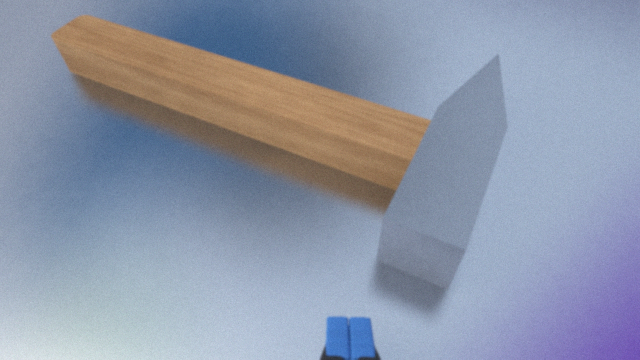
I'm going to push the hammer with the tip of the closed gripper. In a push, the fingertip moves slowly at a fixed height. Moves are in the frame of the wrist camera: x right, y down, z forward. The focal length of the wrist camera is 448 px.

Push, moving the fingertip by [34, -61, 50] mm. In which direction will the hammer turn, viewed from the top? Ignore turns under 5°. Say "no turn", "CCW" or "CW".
no turn
